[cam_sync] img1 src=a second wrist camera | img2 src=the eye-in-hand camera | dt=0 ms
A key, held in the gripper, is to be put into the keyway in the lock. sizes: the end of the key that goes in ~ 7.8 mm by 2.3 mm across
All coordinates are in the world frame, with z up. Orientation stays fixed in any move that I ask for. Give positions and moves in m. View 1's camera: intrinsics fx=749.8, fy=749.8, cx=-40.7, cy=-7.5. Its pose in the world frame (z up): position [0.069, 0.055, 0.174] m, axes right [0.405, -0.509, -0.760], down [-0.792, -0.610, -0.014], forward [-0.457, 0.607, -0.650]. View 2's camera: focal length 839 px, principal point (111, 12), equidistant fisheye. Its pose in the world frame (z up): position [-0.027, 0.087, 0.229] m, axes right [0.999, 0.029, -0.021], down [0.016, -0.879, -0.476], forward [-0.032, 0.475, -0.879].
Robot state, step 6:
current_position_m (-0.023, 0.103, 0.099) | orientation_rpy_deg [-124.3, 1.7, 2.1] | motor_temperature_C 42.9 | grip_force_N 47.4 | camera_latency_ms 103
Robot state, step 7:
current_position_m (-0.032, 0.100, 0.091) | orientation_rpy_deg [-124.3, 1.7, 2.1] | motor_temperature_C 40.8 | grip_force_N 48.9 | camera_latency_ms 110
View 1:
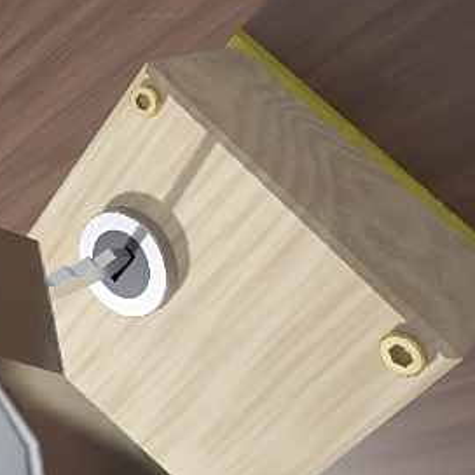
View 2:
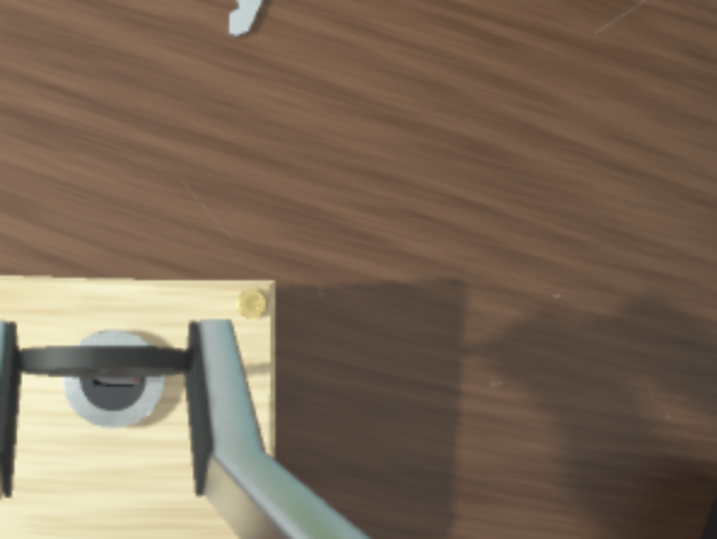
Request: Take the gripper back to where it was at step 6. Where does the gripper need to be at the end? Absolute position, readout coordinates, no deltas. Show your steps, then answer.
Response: Now at (-0.032, 0.100, 0.091)
Move by (0.009, 0.003, 0.008)
x: -0.032 + 0.009 = -0.023
y: 0.100 + 0.003 = 0.103
z: 0.091 + 0.008 = 0.099
So: (-0.023, 0.103, 0.099)
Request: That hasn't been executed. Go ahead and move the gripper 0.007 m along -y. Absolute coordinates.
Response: (-0.032, 0.093, 0.091)
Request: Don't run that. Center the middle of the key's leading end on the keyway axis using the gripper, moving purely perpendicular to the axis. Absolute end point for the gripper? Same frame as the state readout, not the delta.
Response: (-0.035, 0.100, 0.091)
